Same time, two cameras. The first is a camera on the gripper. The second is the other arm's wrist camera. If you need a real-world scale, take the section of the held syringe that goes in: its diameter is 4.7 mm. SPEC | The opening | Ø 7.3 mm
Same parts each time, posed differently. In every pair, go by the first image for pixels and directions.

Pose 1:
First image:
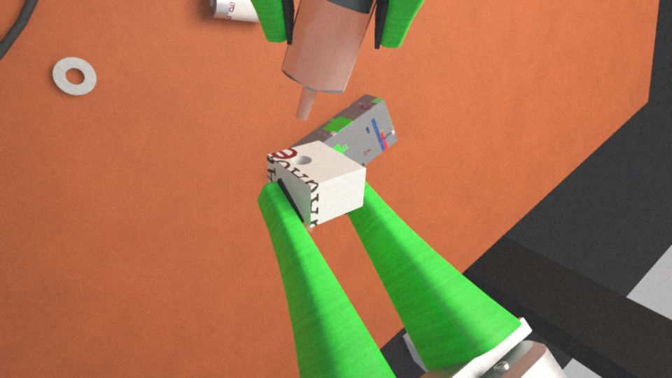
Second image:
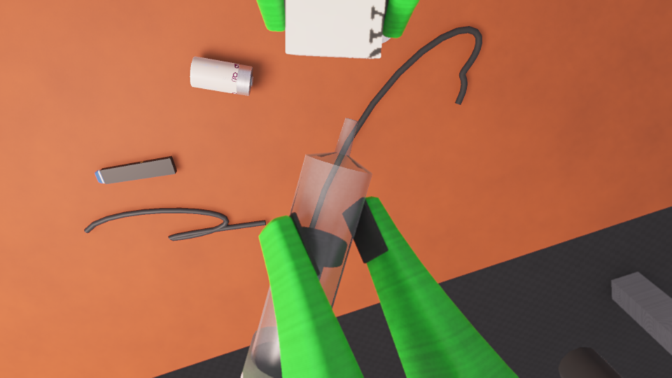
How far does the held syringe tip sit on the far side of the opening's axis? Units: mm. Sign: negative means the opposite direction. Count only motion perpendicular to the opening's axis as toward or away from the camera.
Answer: -4
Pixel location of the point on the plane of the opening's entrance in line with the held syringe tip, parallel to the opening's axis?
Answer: [301, 165]

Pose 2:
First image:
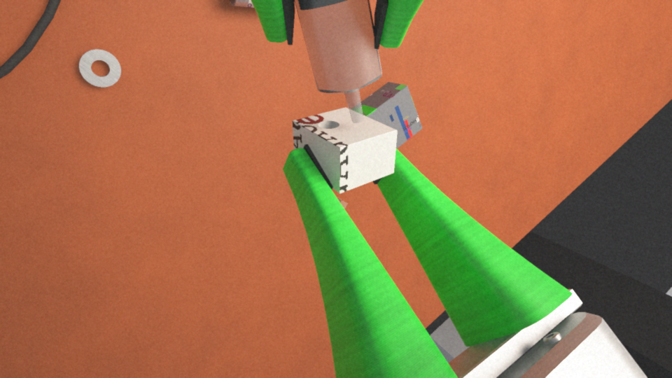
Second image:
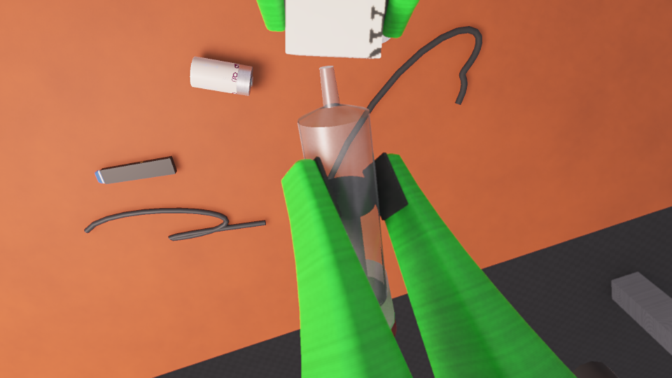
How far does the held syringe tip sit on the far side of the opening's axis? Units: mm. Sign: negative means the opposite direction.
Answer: -4
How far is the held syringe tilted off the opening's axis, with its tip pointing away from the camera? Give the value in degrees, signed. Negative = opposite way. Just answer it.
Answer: 0
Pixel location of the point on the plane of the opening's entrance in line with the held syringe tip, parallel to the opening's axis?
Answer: [357, 129]

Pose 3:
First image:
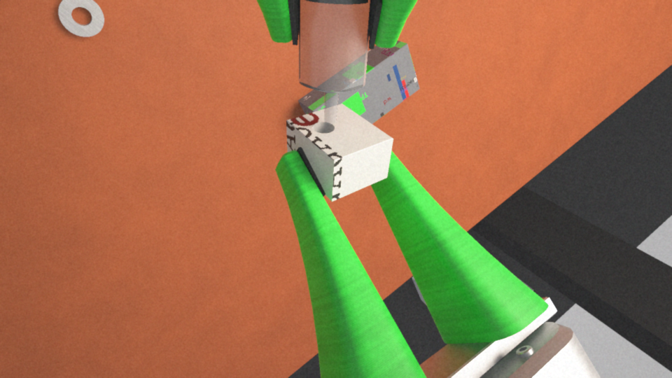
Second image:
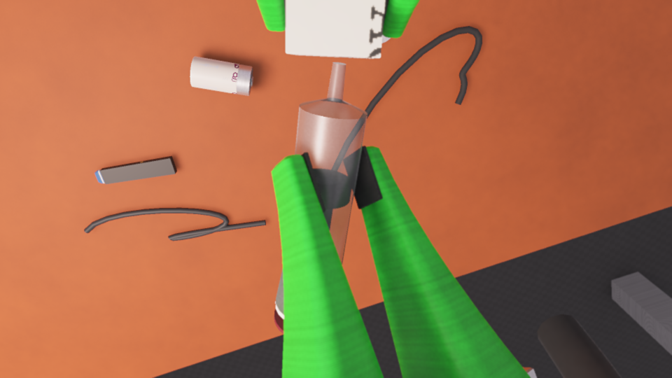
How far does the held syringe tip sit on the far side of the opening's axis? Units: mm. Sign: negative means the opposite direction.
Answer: 0
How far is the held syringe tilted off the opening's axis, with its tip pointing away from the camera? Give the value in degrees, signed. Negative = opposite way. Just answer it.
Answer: -8
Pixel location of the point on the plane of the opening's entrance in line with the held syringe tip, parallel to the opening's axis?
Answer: [330, 127]

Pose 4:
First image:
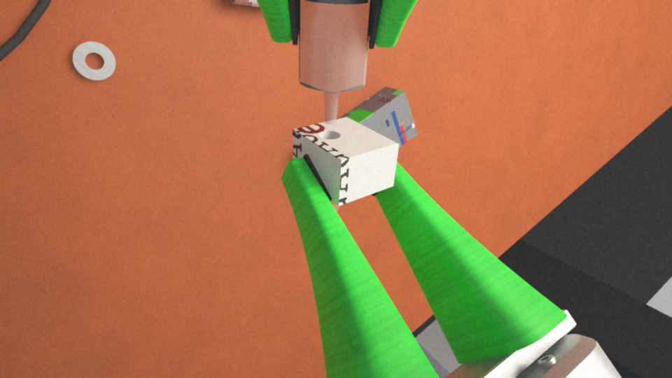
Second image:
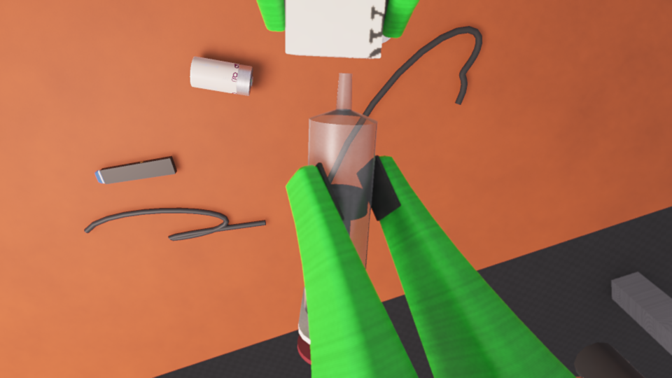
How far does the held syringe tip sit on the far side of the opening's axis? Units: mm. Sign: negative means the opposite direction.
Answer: 0
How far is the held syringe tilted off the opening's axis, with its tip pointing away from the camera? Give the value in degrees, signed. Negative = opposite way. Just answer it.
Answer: 0
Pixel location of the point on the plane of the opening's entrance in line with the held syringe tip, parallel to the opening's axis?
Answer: [329, 134]

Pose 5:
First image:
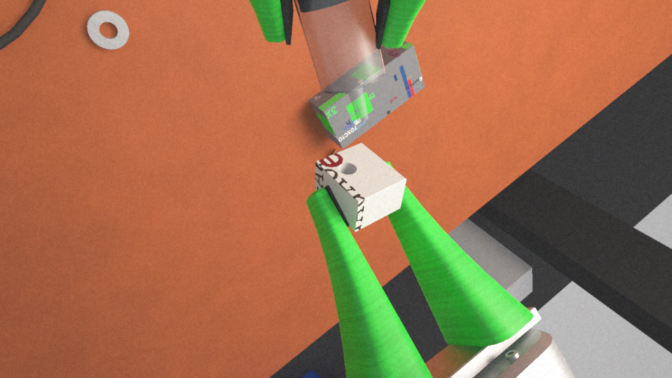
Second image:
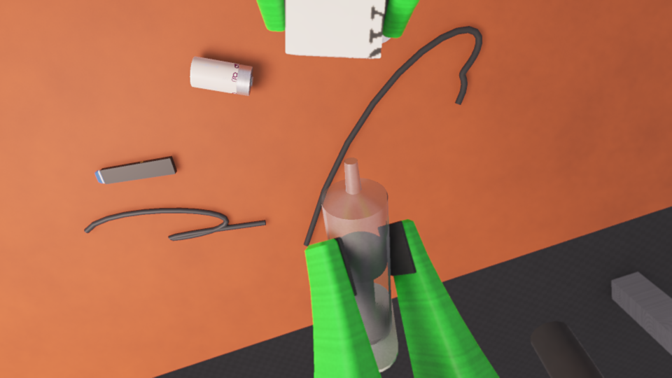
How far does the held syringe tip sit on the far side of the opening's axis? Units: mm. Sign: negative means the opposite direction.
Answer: -8
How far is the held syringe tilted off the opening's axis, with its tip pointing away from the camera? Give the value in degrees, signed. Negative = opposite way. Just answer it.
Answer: -9
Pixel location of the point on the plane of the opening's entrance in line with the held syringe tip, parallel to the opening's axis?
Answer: [356, 183]
